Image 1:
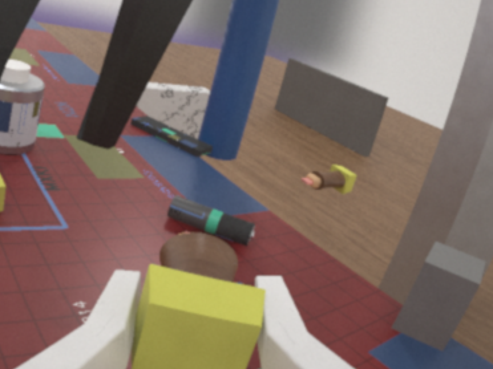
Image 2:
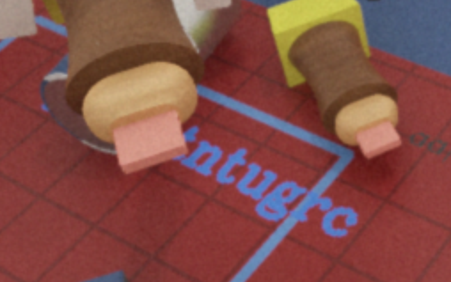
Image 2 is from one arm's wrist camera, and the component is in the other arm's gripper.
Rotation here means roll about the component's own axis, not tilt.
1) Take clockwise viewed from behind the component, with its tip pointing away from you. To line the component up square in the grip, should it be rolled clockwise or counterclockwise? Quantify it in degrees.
12 degrees counterclockwise
